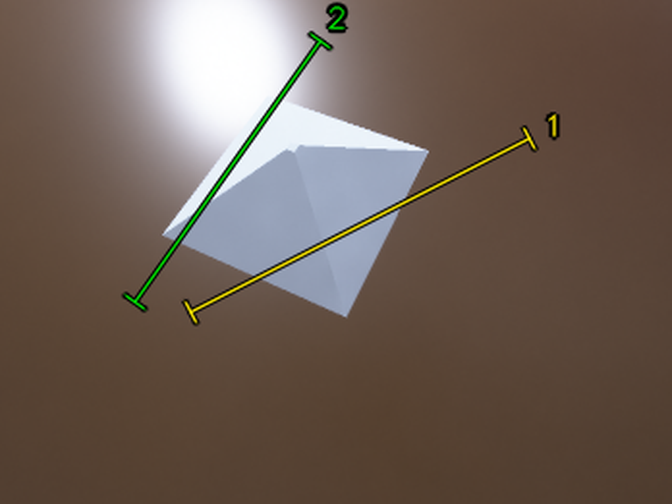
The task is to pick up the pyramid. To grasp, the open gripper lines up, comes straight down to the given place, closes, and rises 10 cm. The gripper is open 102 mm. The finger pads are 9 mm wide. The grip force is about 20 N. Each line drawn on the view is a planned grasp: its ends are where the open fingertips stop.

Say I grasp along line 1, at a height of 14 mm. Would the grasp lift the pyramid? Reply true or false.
false
